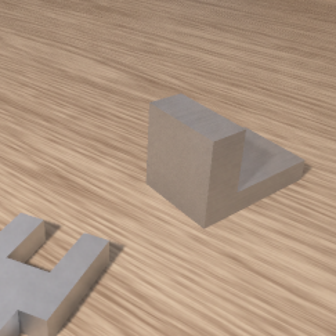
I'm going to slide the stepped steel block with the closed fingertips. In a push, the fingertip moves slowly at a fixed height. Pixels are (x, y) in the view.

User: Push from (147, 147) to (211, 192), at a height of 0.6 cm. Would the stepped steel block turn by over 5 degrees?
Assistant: Yes
